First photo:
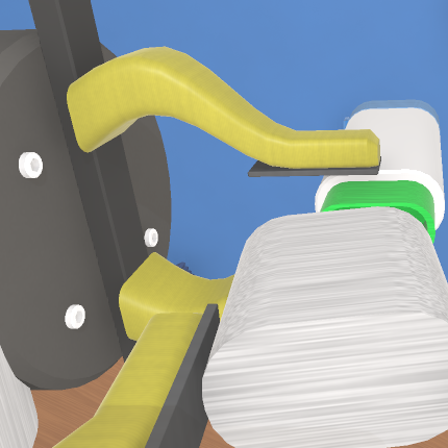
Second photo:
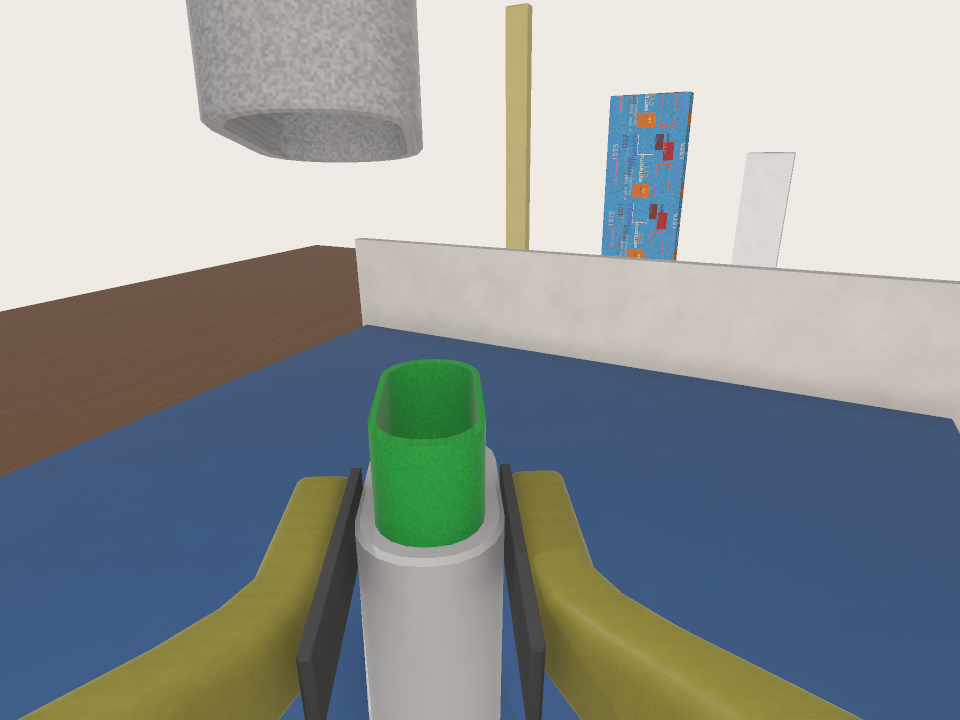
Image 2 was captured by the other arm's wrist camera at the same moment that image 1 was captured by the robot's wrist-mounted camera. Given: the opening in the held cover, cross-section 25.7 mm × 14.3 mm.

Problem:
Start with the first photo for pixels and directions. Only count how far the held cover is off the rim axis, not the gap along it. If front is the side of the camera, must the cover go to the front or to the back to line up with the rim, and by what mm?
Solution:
To the back, 7.4 mm.
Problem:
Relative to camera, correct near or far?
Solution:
Far
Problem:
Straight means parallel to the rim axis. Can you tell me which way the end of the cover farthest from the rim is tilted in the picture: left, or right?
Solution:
Right
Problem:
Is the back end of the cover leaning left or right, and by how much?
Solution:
Right, 8°
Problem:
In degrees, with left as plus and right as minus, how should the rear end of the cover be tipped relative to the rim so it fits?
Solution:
+8°
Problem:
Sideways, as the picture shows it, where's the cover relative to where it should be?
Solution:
Too far left
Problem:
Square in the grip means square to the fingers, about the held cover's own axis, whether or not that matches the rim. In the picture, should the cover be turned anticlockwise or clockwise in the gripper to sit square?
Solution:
clockwise
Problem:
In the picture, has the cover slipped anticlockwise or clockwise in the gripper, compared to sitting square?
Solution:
anticlockwise
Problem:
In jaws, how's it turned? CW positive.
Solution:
-4°
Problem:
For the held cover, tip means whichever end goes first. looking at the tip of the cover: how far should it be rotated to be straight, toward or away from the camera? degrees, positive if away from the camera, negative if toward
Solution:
-3°
